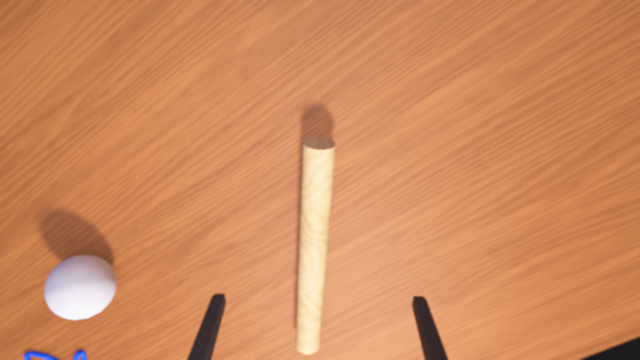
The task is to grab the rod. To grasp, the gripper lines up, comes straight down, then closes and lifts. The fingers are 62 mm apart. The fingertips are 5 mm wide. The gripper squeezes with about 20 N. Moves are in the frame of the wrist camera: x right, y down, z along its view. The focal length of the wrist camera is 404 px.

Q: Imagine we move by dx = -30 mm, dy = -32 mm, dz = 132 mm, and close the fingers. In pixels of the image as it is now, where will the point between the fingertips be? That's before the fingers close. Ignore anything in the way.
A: [273, 190]

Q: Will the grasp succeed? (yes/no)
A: no

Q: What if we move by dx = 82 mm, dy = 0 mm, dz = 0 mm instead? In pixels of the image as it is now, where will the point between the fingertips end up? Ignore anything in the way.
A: [565, 299]

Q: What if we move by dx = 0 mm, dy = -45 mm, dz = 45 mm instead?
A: [319, 166]

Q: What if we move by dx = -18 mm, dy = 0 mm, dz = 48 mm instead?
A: [279, 268]

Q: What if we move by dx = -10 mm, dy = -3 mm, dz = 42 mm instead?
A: [295, 262]
